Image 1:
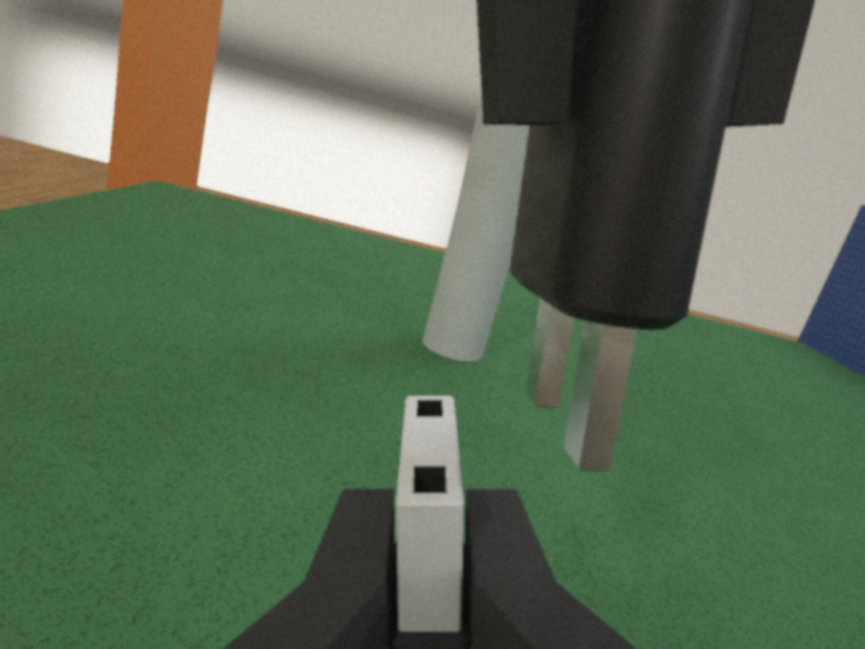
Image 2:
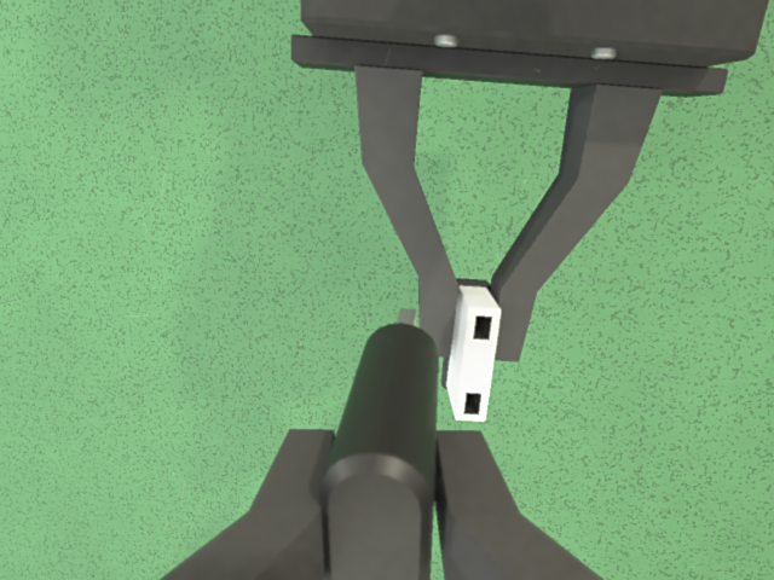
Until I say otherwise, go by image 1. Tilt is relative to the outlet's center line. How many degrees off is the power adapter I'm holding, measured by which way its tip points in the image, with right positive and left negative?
-6°
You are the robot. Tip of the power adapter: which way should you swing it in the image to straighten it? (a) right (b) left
a
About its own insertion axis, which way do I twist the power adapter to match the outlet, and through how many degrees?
Clockwise, through 4 degrees.
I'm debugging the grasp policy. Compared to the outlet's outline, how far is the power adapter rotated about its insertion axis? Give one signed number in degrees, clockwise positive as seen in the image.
-4°
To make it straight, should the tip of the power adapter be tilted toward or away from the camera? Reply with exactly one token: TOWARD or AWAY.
AWAY
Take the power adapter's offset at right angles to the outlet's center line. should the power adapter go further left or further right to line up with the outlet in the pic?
further left
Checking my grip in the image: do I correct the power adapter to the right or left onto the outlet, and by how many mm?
Left, 19.2 mm
